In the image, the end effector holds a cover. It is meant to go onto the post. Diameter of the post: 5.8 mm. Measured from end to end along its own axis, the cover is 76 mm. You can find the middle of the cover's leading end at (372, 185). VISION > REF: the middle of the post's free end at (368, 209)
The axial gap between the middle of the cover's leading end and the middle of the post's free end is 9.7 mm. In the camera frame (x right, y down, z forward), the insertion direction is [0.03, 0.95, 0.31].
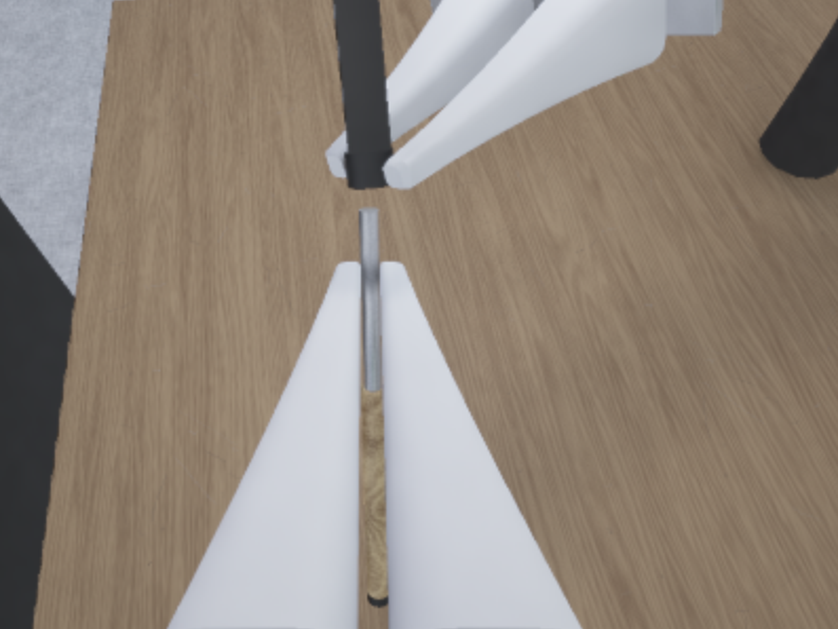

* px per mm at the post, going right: 3.4
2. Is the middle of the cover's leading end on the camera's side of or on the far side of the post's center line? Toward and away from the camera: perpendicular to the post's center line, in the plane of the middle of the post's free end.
camera's side
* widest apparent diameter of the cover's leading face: 49 px
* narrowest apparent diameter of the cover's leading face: 7 px
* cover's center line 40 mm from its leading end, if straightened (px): (368, 27)
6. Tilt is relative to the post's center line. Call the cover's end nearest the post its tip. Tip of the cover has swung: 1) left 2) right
2
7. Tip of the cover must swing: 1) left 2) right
1
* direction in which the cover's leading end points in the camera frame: [0.10, 0.96, 0.25]
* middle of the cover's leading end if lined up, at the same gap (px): (367, 177)
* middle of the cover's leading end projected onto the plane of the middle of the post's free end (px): (372, 220)
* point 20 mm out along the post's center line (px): (366, 140)
